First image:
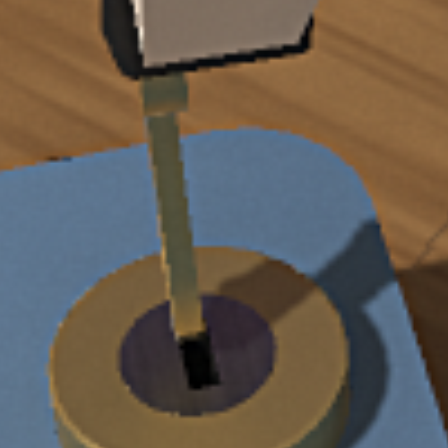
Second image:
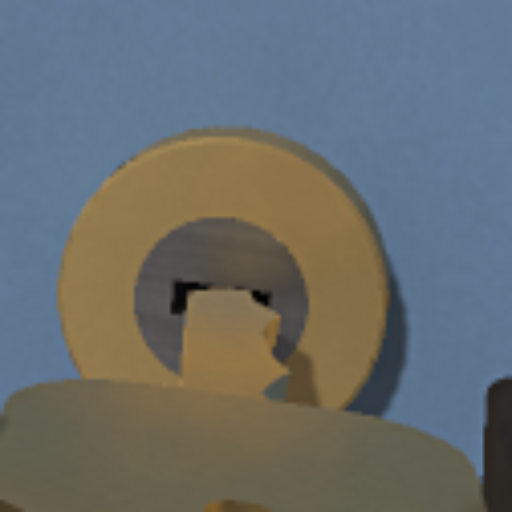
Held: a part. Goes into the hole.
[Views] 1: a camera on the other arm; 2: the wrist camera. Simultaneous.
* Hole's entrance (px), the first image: (197, 354)
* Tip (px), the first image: (188, 332)
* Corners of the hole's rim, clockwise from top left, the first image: (174, 324), (205, 318), (221, 384), (190, 391)
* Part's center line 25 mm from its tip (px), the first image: (156, 93)
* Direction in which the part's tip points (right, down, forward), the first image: [0.03, 0.79, 0.61]
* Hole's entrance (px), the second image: (220, 303)
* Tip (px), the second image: (234, 304)
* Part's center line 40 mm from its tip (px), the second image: (237, 480)
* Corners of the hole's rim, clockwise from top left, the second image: (173, 279), (271, 292), (267, 326), (170, 313)
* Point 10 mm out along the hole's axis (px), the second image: (204, 334)
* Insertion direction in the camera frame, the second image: [0.08, -0.29, 0.95]
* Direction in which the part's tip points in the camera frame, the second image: [-0.03, -0.30, 0.95]
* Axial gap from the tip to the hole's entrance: 0.2 cm
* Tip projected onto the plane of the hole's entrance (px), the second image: (236, 299)
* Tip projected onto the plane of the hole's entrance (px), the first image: (189, 345)

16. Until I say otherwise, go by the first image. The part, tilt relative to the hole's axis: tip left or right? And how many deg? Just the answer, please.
0 degrees

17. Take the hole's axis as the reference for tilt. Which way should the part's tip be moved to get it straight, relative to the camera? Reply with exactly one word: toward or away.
away

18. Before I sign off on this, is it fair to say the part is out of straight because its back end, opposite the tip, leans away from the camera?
Yes

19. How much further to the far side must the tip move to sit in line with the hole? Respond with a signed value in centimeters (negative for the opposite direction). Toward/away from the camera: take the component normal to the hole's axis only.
-0.1

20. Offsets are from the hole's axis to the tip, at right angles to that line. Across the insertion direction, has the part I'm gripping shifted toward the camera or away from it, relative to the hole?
It has shifted away from the camera.

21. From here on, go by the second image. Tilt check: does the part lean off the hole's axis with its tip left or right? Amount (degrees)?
Left, 6 degrees
